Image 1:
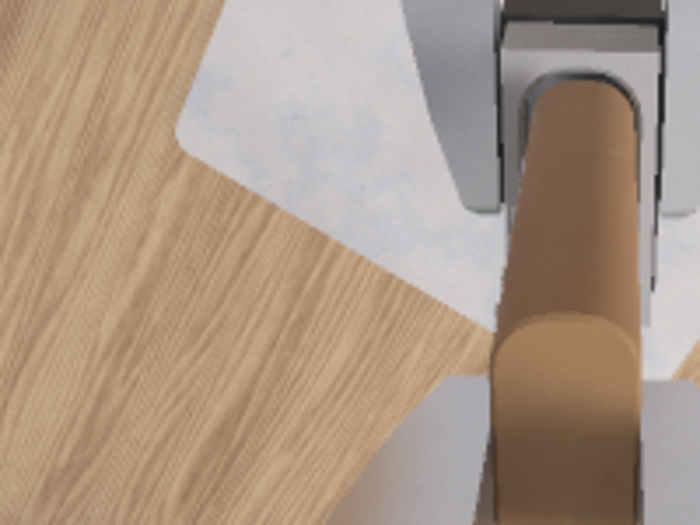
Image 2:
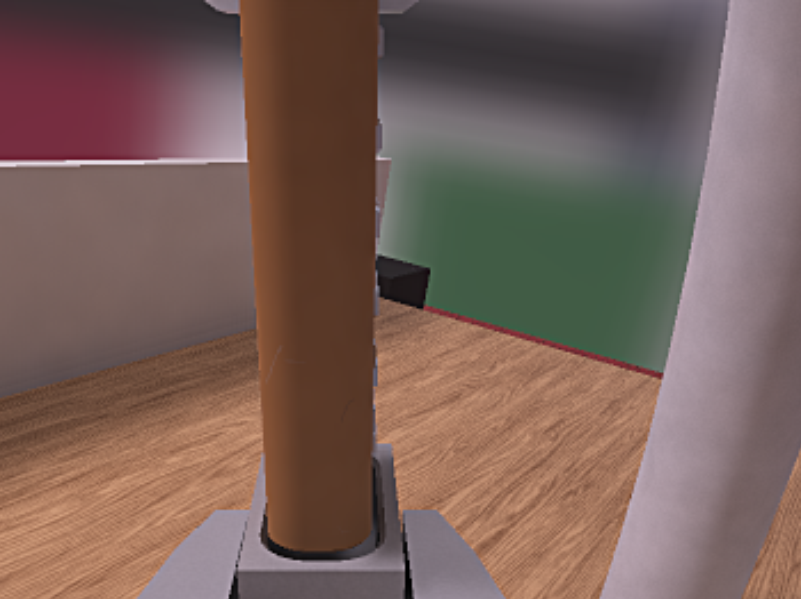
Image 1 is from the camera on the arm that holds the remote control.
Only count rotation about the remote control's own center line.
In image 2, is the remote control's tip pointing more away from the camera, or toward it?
Away
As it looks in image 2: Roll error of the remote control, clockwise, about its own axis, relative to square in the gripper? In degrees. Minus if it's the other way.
0.0
